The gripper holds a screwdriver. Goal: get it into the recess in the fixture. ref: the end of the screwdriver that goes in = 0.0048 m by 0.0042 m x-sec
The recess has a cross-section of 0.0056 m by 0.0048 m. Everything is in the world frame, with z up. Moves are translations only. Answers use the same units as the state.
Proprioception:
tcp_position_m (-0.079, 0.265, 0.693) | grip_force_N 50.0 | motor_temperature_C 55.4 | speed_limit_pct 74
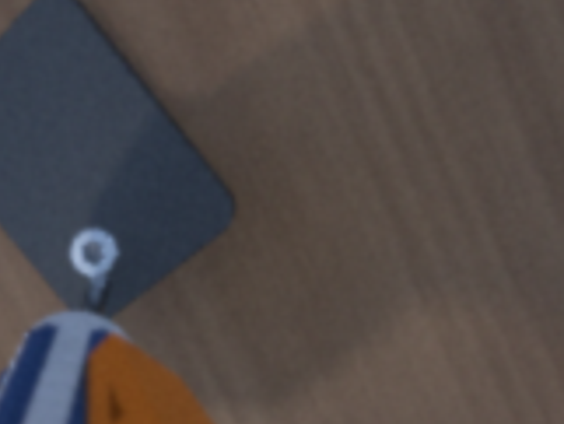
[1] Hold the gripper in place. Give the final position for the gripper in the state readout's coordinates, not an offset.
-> (-0.079, 0.265, 0.693)
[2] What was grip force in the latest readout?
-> 50.0 N
